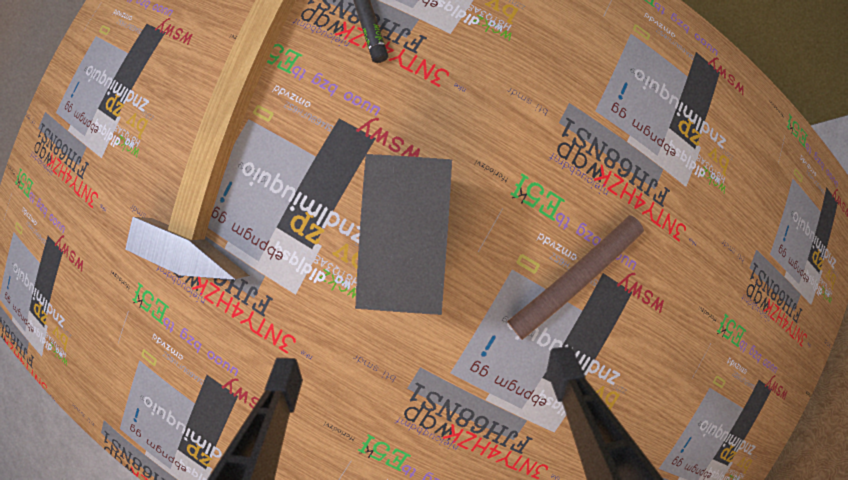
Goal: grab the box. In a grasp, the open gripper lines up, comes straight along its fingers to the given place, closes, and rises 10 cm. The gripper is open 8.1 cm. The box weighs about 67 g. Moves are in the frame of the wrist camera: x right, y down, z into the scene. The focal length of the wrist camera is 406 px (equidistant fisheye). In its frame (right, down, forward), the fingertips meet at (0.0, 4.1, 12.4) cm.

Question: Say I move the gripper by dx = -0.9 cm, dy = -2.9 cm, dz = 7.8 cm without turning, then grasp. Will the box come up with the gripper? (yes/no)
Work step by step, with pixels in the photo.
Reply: Open fingertips: (327, 266) and (487, 260)
Their height above the table: 8.0 cm
Way in: clear.
Between the pads: nothing. They close 0.7 cm short of it.
Answer: no
